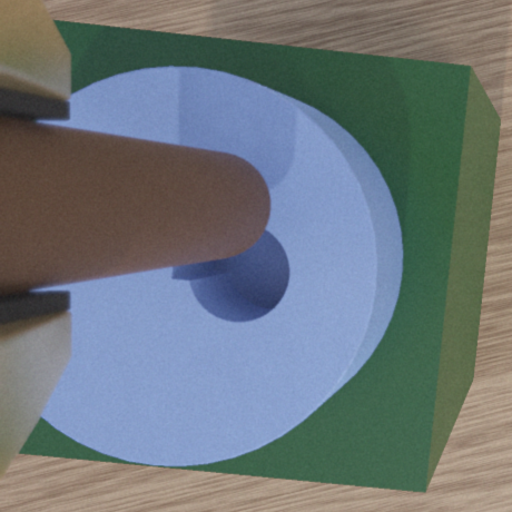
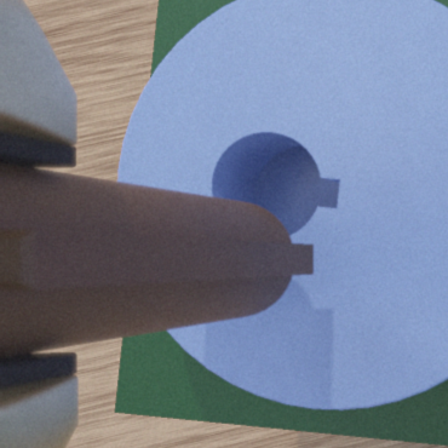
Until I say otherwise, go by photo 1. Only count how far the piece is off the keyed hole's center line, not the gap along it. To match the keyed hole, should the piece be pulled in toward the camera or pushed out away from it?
Pushed out

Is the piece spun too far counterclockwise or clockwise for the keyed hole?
Counterclockwise

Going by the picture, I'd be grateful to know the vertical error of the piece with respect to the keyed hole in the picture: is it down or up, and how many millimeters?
Up, 11.5 mm

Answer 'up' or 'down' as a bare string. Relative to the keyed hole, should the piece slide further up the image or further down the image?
down
